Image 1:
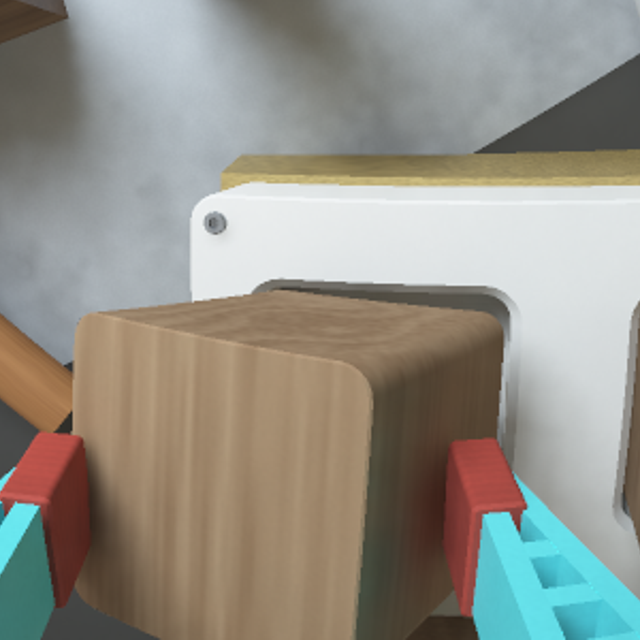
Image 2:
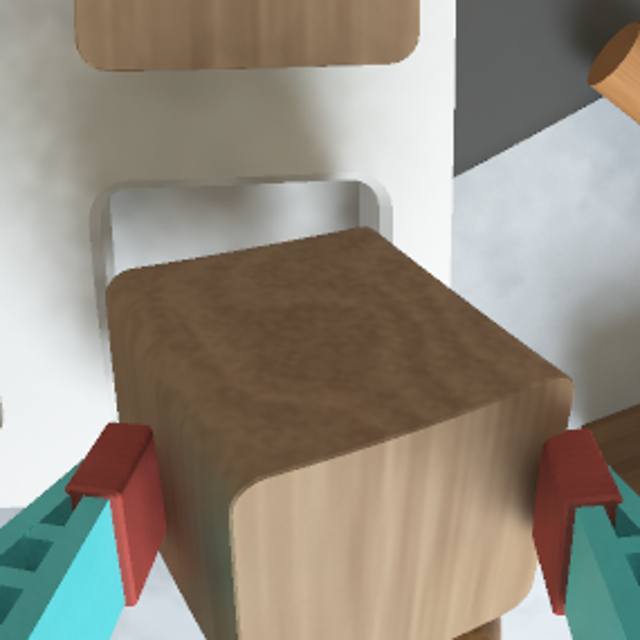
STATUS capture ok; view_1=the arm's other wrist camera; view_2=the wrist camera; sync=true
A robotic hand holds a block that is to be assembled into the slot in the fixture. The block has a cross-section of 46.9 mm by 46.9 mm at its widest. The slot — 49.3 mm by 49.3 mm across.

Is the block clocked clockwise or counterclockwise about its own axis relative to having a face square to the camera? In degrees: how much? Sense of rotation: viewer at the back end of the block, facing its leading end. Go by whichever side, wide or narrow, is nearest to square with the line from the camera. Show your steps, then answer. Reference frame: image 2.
Across its leading end, its midline runs from [115, 399] to [374, 338]
Square to the camera, that would run from [138, 447] to [363, 288]
So it's rolled about 28° clockwise
=> 28° clockwise
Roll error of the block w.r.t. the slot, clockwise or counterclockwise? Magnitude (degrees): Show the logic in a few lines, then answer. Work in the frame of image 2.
Across its leading end, its midline runs from [115, 399] to [374, 338]
Matched to the slot, that would run from [115, 399] to [374, 337]
So it's rolled about 0°
=> 0°
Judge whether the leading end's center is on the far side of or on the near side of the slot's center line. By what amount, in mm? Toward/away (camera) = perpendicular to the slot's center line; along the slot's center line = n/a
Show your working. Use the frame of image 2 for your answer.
Image 2: leading end at [252, 369], slot at [246, 317]
Image 1: leading end at [369, 428], slot at [378, 414]
Let g be the gap along the axis, d the offset away from image 2's camera, and s the offset to the right in image 2
s ≈ -0.8 mm
In image 2 it looks 8.9 mm out along the axis: 0.44 g + 0.9 d + 0.01 s = 8.9
In image 1 it looks 3.0 mm out along the axis: 0.39 g - 0.83 d + 0.39 s = 3.0
Solving: g = 14.5 mm, d = 2.8 mm
=> 2.8 mm to the far side
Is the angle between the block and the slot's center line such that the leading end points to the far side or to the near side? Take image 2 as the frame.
near side
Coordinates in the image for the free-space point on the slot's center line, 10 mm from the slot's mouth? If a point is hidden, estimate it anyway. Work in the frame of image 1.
[370, 433]
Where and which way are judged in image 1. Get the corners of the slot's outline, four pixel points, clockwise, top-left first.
[254, 286], [512, 296], [497, 528], [256, 509]
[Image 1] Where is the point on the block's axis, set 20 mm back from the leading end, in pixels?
[311, 457]
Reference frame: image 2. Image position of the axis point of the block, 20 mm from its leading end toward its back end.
[306, 438]
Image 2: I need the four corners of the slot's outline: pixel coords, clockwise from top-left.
[97, 192], [381, 180], [381, 418], [123, 436]
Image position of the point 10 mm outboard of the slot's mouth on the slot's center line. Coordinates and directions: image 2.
[251, 342]
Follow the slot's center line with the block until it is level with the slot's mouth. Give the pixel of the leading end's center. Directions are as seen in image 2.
[244, 331]
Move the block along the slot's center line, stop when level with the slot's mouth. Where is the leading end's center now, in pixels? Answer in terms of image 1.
[380, 400]
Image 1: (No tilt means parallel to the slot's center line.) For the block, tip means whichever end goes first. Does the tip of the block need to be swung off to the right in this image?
No.
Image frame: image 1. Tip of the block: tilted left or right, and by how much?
Right by 19°
